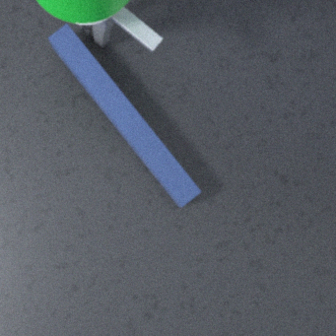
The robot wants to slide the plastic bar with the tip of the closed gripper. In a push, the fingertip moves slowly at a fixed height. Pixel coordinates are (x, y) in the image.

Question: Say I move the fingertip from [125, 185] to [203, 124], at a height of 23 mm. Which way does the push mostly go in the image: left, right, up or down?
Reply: right

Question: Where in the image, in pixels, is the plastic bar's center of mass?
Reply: [124, 117]

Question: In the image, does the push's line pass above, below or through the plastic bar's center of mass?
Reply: Below it

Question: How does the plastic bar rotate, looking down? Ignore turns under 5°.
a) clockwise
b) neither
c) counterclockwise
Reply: c
